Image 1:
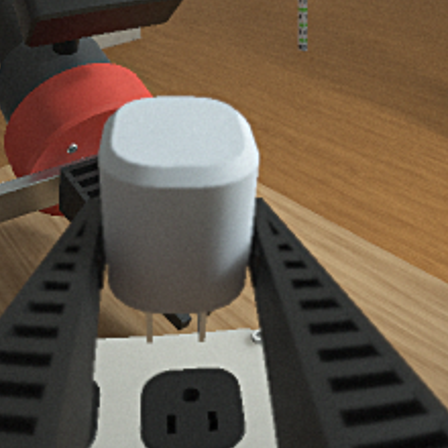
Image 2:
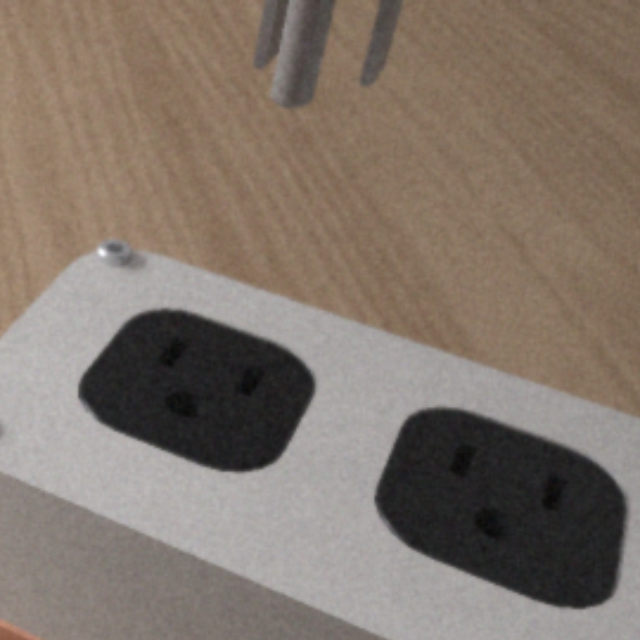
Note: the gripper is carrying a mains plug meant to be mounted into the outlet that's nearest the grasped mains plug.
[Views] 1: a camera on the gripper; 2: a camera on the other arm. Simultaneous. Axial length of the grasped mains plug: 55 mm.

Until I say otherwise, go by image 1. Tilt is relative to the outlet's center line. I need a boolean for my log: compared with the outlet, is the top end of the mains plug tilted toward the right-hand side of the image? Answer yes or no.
yes

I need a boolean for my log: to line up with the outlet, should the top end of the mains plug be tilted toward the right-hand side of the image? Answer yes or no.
no

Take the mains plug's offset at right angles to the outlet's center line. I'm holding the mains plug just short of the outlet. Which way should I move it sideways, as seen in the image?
Right.

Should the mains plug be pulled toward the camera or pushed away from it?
pushed

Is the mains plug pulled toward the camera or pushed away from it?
pulled

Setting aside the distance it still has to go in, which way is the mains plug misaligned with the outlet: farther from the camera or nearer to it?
Nearer
